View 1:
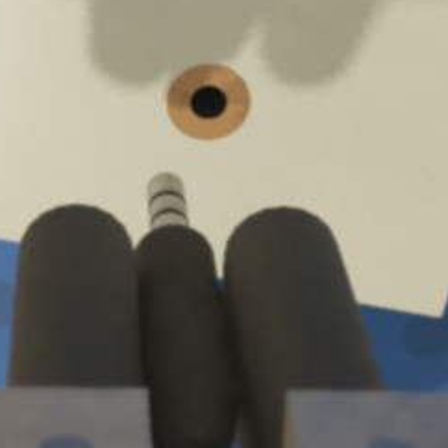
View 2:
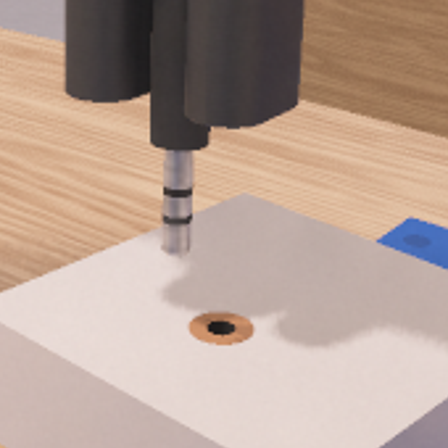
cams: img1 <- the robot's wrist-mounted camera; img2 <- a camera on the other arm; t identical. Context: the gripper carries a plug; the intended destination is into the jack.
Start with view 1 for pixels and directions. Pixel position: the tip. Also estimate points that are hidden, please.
(165, 186)
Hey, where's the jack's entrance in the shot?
(208, 102)
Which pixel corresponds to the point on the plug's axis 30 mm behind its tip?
(185, 370)
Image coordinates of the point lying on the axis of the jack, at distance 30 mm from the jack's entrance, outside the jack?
(243, 268)
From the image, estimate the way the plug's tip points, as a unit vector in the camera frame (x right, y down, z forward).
[0.00, -0.26, 0.96]
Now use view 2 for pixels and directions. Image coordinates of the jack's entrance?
(221, 328)
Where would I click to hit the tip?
(175, 252)
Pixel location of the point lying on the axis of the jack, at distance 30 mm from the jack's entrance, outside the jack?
(231, 99)
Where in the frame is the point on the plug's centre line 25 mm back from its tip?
(182, 50)
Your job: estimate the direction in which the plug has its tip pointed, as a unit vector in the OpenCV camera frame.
[-0.01, 0.91, 0.41]
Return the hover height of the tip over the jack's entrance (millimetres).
10.5 mm
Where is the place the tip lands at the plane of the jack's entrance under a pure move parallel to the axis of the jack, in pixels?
(173, 328)
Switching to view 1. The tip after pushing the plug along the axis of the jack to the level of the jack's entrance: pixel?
(158, 134)
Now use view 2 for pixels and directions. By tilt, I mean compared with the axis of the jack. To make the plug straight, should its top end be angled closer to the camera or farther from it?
It should be angled closer to the camera.
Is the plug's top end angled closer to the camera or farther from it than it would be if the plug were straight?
It's angled farther from the camera.
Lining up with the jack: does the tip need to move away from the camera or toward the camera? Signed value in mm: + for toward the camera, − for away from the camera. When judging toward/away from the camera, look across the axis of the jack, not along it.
-0.6
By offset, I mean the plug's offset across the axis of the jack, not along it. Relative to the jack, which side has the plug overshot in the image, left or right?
Left
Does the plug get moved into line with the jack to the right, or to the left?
right
